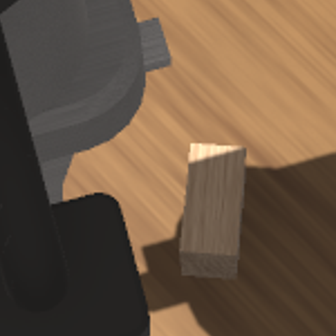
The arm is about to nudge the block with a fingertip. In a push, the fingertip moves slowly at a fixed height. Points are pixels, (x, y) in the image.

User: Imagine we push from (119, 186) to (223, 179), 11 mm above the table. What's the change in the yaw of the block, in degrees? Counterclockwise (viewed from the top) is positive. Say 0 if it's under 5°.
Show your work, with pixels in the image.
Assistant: In the image, it goes mostly right.
The center of mass is at (213, 211).
The push's line passes above the center of mass.
Pushing right, above the center of mass, turns it clockwise.
Answer: -50
